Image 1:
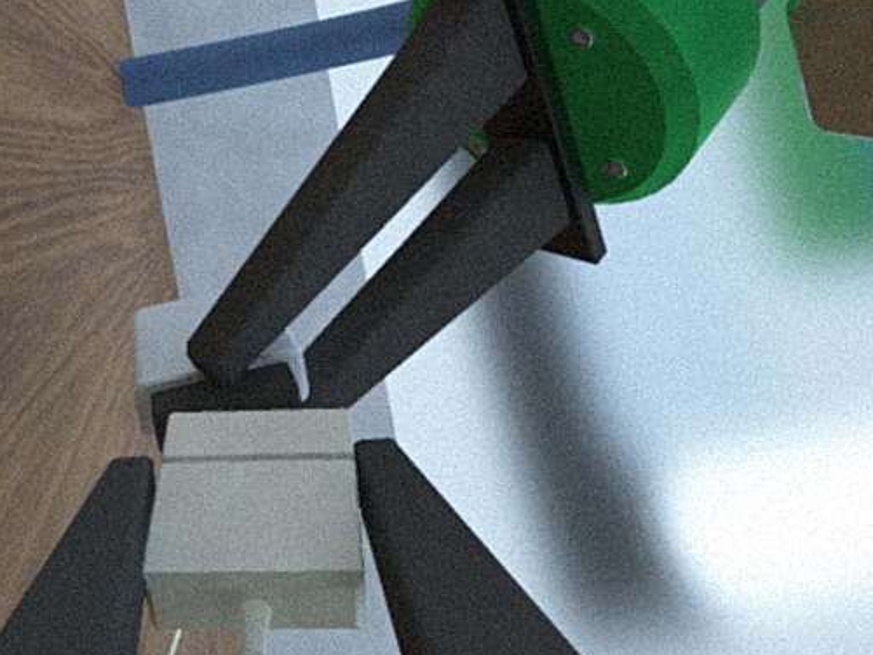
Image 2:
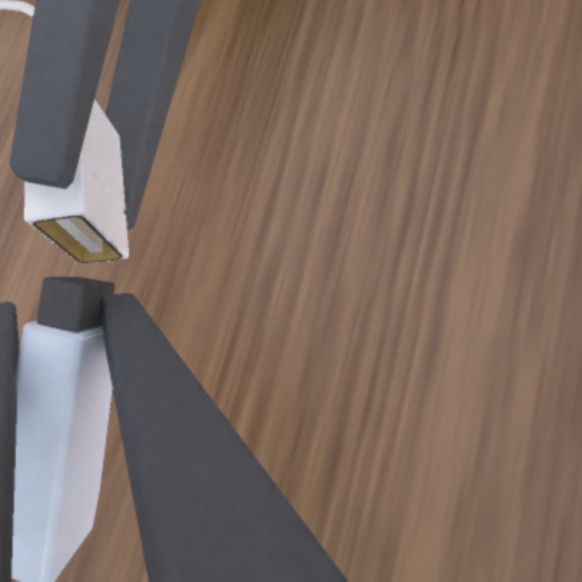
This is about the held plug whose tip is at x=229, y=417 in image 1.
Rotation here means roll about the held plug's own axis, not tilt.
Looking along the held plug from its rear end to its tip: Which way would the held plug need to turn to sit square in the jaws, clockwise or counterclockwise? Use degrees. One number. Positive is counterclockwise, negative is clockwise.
-18

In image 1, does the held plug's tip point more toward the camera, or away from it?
toward
